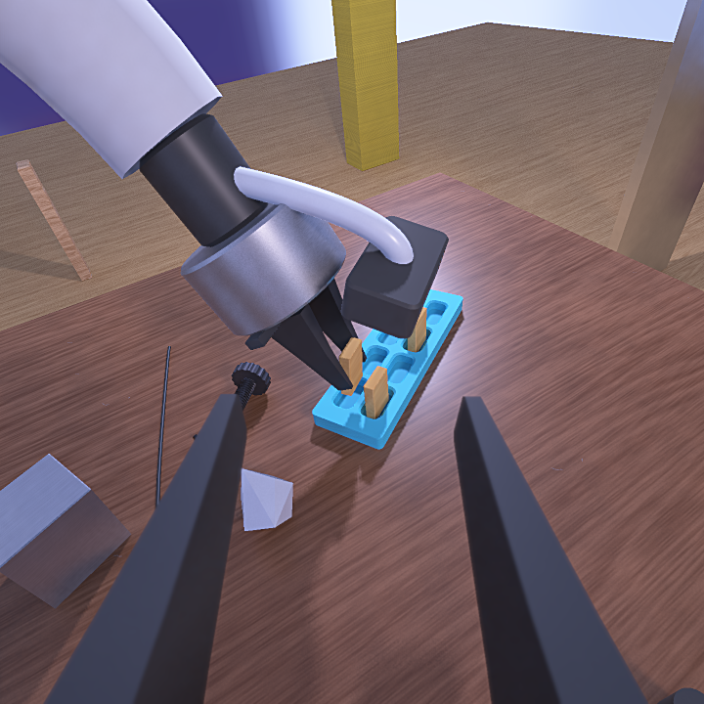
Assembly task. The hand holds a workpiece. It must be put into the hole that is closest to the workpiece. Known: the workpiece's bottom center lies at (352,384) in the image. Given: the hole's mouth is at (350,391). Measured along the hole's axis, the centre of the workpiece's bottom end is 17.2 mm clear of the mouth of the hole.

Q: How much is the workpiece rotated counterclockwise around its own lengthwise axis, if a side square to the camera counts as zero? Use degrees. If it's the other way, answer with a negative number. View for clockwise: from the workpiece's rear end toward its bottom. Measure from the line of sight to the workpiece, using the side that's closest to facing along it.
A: -23

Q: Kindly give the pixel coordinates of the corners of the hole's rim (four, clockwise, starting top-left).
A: (350,374), (369,380), (349,409), (330,402)

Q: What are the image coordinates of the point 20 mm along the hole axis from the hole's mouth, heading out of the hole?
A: (347,372)

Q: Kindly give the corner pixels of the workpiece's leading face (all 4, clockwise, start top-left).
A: (353,373), (362,376), (351,396), (341,393)

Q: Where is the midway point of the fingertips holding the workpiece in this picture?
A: (353,375)

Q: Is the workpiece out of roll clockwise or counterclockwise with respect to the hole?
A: counterclockwise

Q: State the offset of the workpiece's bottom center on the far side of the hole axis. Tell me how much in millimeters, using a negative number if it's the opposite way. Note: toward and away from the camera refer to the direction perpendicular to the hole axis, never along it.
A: -9.8

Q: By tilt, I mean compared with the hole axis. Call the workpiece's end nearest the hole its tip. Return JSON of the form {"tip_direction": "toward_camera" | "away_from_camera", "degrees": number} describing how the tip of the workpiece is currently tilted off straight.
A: {"tip_direction": "toward_camera", "degrees": 4}

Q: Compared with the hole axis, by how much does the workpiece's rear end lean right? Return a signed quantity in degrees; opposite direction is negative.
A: 4

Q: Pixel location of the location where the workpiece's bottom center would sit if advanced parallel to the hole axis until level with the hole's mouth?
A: (354,401)

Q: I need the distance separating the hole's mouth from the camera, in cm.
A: 33.7 cm
